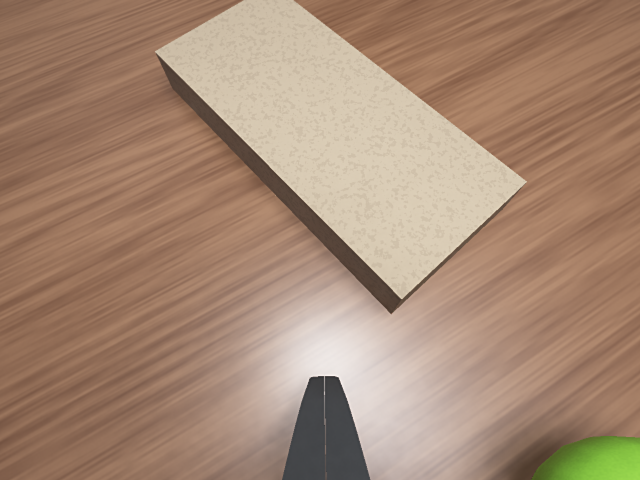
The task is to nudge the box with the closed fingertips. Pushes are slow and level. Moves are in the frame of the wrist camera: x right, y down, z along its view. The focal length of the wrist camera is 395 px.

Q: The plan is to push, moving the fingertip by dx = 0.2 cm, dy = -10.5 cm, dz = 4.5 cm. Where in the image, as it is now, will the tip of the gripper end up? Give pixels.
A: (328, 124)

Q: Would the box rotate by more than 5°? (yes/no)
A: yes

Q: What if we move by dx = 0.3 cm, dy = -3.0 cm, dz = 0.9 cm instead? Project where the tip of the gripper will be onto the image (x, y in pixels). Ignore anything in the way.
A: (331, 292)
